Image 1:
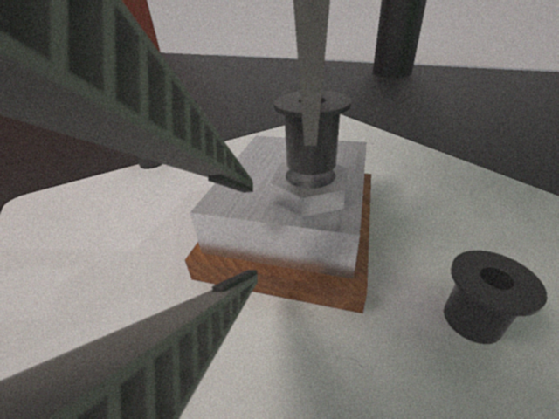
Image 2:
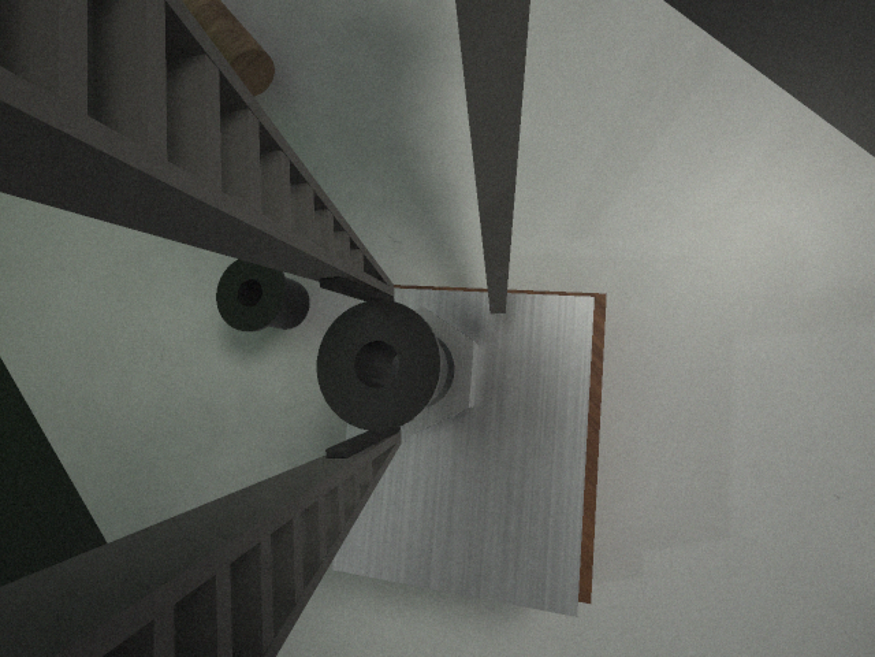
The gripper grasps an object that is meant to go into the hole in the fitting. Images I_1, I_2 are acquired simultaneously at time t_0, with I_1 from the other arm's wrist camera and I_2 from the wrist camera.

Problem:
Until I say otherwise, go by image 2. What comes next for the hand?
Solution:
It's lined up and straight, so slide it straight in.
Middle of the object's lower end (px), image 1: [311, 162]
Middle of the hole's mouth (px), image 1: [310, 175]
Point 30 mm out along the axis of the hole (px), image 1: [311, 113]
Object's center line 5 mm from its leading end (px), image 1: [311, 152]
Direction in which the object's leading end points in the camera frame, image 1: [0.05, 0.81, 0.59]
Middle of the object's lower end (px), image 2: [409, 368]
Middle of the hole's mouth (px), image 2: [416, 369]
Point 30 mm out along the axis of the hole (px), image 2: [385, 365]
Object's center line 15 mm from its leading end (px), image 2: [393, 366]
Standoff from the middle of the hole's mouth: 7 mm
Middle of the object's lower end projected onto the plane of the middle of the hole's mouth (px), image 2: [415, 369]
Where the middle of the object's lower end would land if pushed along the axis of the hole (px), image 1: [311, 175]
